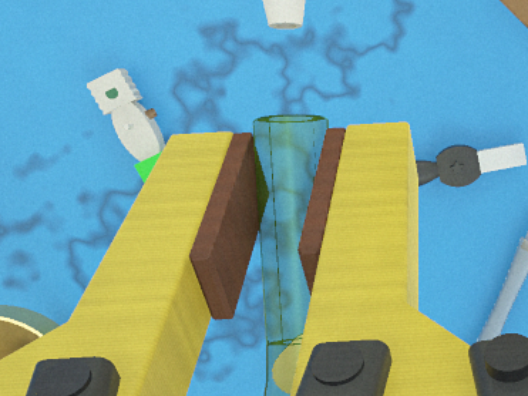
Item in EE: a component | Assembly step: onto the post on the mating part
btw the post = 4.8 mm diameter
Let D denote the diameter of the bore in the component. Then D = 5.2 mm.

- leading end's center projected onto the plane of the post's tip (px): [285, 36]
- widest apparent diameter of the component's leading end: 76 px
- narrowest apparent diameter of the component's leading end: 9 px
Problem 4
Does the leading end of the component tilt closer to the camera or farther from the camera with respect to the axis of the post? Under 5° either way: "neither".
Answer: neither
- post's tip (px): [285, 25]
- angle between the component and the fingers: 50°
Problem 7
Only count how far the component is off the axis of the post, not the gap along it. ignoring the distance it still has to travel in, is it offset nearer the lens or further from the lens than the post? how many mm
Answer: further from the lens, 6.2 mm
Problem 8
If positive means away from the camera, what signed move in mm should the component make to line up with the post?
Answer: -6.2 mm
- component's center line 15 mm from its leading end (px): [298, 240]
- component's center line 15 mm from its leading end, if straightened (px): [298, 240]
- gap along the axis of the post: 10.1 mm
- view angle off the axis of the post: 78°
